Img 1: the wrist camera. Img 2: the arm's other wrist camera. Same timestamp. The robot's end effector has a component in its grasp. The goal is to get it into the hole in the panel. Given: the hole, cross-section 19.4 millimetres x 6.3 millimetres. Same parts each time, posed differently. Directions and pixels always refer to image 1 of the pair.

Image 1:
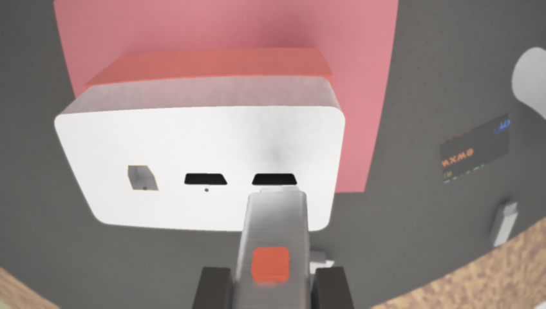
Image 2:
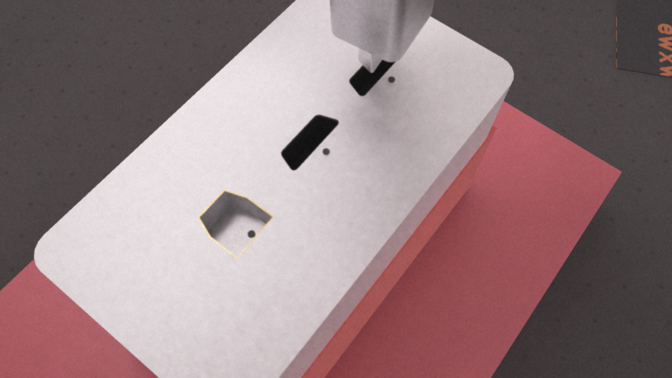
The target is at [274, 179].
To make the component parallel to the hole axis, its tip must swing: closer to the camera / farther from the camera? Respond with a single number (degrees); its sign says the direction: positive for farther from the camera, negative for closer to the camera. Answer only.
0
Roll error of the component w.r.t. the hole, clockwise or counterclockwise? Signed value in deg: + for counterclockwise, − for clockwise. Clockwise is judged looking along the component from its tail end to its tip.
6
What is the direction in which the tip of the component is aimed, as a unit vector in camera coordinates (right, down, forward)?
[0.05, -0.58, 0.81]

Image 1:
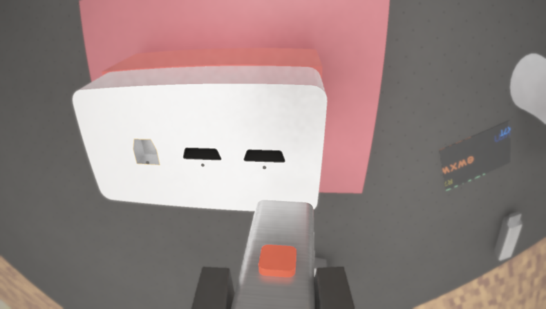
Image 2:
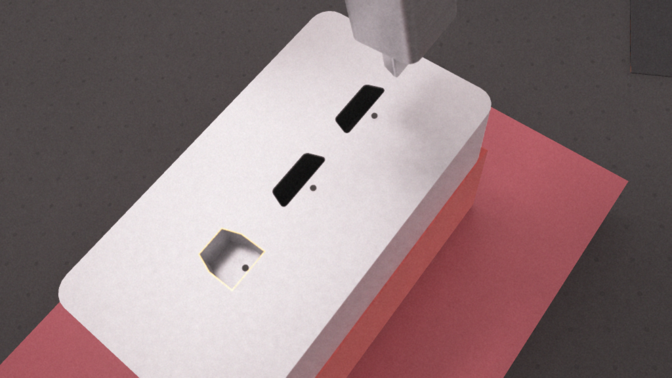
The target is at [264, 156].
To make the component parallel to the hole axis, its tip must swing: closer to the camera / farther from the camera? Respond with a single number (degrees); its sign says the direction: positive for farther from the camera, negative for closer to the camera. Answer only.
-5
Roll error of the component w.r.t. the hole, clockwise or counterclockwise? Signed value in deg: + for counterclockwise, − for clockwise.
0
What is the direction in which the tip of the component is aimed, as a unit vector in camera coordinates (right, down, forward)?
[0.10, -0.43, 0.90]

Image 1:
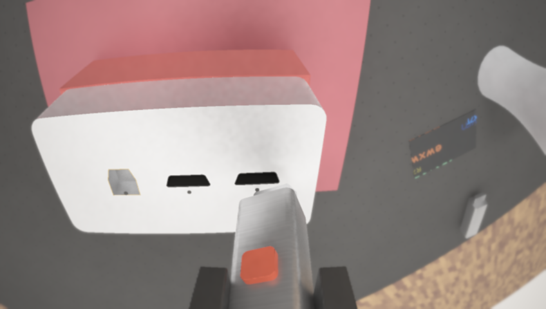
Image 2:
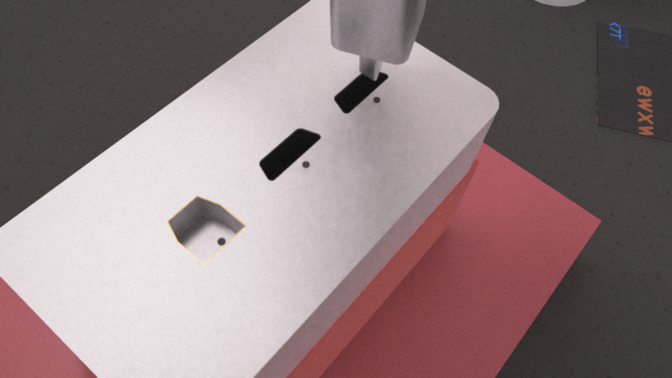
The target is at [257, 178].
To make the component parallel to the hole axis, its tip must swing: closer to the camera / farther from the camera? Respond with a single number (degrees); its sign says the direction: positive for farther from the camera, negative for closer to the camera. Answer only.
-1
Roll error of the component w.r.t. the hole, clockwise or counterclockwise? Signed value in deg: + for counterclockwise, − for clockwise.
22
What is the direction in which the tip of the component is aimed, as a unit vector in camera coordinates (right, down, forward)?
[0.00, -0.57, 0.82]

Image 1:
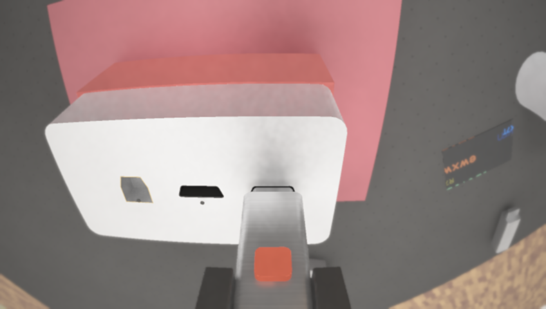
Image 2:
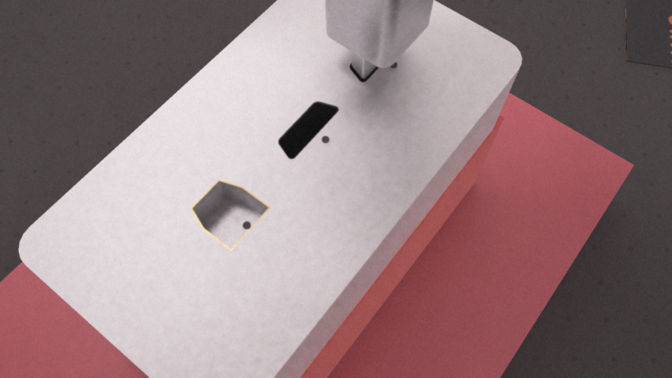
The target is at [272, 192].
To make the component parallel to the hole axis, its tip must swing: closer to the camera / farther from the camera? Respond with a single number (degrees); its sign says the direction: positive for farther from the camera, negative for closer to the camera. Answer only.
0
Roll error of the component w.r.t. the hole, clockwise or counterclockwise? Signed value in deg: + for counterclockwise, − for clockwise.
0
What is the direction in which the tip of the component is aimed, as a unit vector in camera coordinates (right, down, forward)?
[0.00, -0.57, 0.82]
